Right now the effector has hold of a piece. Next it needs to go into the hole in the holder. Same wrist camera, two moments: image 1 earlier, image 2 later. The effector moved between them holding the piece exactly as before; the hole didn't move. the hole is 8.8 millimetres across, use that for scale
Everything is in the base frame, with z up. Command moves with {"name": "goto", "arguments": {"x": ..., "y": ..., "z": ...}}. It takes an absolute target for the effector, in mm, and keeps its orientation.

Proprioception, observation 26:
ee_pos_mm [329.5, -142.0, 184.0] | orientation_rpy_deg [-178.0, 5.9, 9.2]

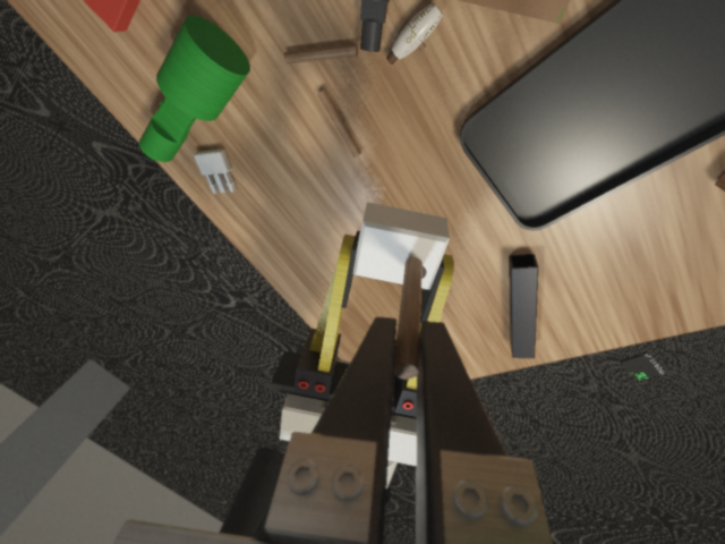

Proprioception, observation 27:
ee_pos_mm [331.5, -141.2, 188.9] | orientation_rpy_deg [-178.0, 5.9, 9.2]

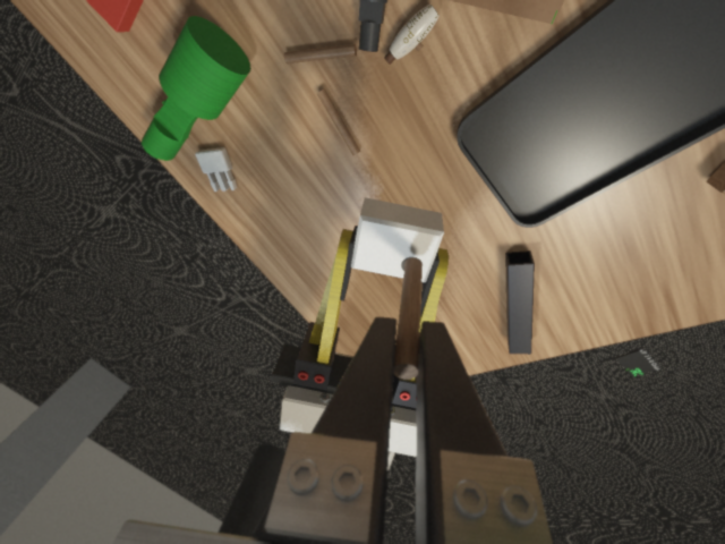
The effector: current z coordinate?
188.9
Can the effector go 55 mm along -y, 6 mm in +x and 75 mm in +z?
{"name": "goto", "arguments": {"x": 337.5, "y": -196.2, "z": 263.9}}
